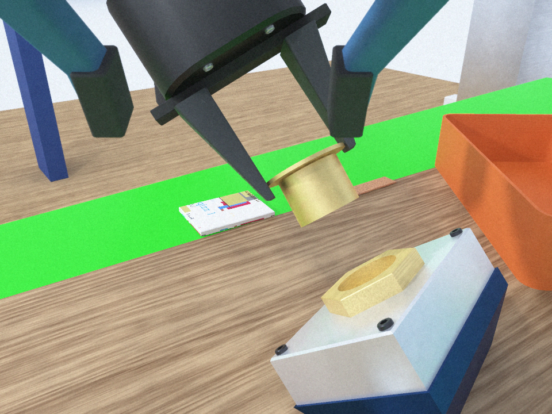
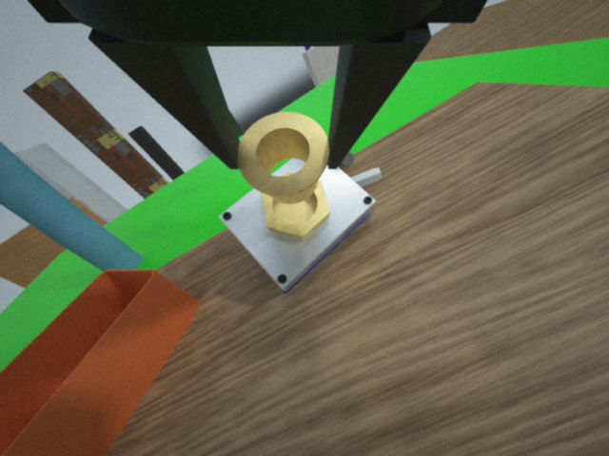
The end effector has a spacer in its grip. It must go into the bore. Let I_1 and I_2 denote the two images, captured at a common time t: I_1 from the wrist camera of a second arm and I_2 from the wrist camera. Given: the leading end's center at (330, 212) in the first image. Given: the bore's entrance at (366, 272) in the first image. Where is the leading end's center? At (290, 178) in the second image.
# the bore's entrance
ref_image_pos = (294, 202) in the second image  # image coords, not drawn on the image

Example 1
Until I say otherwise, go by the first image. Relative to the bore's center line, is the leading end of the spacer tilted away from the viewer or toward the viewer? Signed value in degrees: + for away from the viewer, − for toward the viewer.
-4
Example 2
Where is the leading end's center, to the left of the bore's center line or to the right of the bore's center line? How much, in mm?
0 mm
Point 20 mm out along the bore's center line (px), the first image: (346, 239)
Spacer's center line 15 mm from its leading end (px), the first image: (316, 186)
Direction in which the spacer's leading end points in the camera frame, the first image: [0.47, 0.88, -0.05]
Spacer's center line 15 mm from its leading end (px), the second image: (286, 165)
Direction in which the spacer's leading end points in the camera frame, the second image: [0.09, 0.25, 0.96]
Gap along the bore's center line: 36 mm
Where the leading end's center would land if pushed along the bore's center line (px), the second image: (294, 202)
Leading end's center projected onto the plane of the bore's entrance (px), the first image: (366, 272)
